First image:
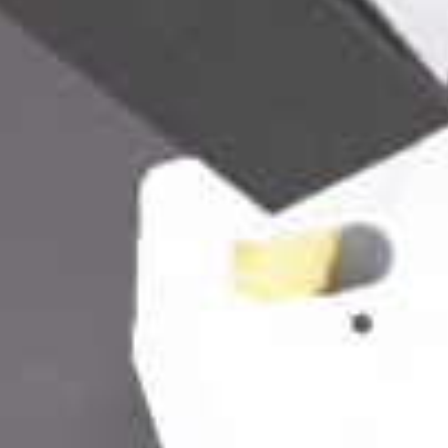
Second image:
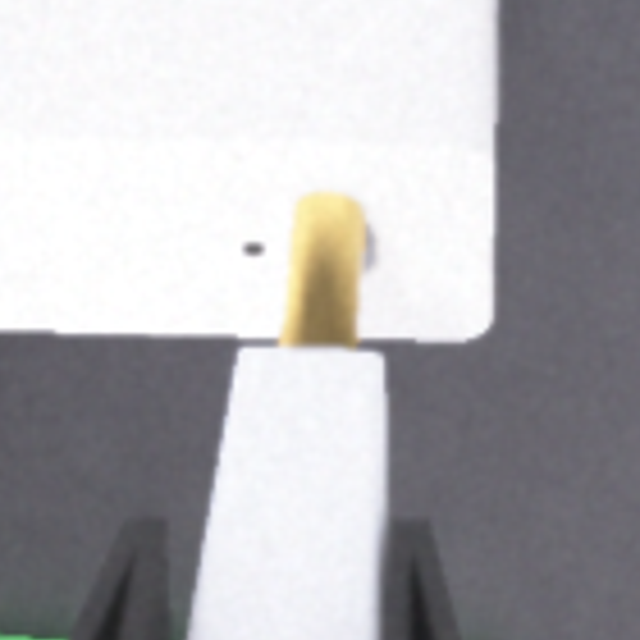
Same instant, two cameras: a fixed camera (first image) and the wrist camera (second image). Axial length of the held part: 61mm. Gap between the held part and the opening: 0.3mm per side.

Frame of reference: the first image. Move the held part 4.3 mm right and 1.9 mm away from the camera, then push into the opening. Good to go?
Not yet. Swing the held part's tail end 4° left, pivoting on its leading end. Then make that move, and push it straight in.
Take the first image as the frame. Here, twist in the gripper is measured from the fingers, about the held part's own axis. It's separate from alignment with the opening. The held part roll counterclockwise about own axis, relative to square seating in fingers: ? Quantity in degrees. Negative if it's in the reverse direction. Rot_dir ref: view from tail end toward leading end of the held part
0
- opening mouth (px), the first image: (337, 257)
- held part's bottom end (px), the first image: (277, 272)
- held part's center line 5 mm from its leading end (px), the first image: (285, 235)
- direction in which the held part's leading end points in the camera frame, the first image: [-0.07, 0.51, 0.85]
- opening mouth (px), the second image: (335, 249)
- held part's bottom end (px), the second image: (329, 217)
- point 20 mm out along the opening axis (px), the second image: (317, 501)
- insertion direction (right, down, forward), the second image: [0.03, -0.71, 0.70]
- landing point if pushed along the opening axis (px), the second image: (329, 213)
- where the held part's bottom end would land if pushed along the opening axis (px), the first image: (277, 275)
